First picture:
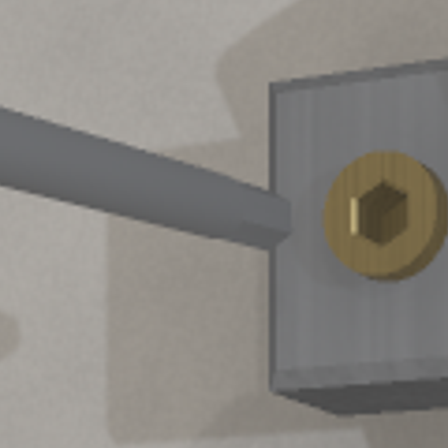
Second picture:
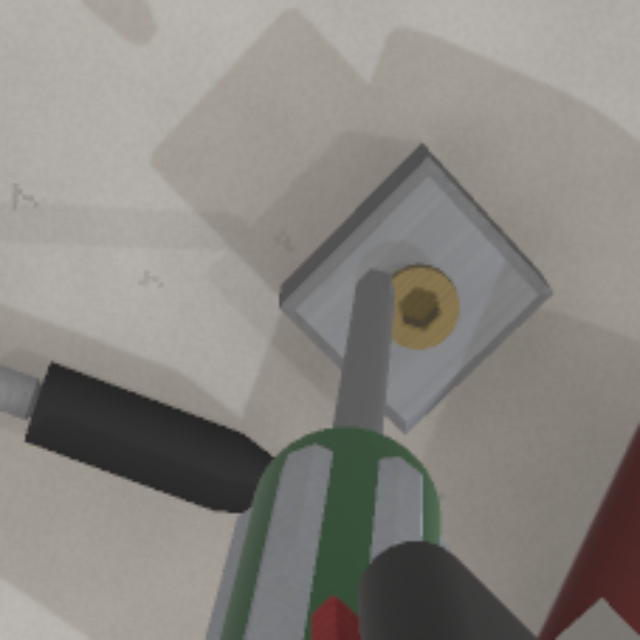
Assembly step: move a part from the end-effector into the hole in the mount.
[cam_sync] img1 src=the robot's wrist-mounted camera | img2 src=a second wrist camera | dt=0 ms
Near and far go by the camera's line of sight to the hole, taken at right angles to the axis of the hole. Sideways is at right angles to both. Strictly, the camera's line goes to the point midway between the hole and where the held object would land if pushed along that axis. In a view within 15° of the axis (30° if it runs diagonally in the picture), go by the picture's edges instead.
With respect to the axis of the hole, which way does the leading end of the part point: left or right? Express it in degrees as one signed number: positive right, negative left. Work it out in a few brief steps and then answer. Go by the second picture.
Leading end at (376, 287)
50 mm back along its center line: (361, 400)
If it were straight, that would be at (392, 372)
The difference has a component of 30.0 px left
At about 9.01 px/mm, that's 30.0 / 9.01 = 3.3 mm
Its tail end leans asin(3.3 / 50) = 4° that way, so its leading end points right
So: +4
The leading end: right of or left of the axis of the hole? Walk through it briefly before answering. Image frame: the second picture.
Leading end at (376, 287), hole at (419, 309)
Gap along the axis ≈ 7.1 mm
Pushed straight in, it lands at (374, 277)
Its miss has a component of 45.9 px left
Scale that way ≈ 7.27 px/mm
Offset = 45.9 / 7.27 = 6.3 mm
So: left
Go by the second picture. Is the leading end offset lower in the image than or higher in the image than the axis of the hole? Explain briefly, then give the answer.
Leading end at (376, 287), hole at (419, 309)
Gap along the axis ≈ 7.1 mm
Pushed straight in, it lands at (374, 277)
Its miss has a component of 31.6 px up in the image
Scale that way ≈ 7.41 px/mm
Offset = 31.6 / 7.41 = 4.3 mm
So: higher
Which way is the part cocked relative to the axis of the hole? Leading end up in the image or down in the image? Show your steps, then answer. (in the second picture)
Leading end at (376, 287)
50 mm back along its center line: (361, 400)
If it were straight, that would be at (392, 372)
The difference has a component of 28.9 px down in the image
At about 8.99 px/mm, that's 28.9 / 8.99 = 3.2 mm
Its tail end leans asin(3.2 / 50) = 4° that way, so its leading end points up in the image
So: up
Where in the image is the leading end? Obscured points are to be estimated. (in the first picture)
(269, 220)
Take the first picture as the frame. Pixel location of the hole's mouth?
(379, 212)
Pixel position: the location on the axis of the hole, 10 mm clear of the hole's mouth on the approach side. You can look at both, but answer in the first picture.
(332, 187)
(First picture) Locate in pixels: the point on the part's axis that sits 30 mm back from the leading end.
(98, 173)
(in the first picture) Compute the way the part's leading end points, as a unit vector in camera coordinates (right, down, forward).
[0.42, -0.09, 0.90]
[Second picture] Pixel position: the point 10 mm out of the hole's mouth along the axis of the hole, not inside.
(423, 324)
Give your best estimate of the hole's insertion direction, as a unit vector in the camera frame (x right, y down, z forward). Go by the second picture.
[0.00, -0.44, 0.90]
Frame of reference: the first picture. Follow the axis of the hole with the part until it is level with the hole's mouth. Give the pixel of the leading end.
(303, 237)
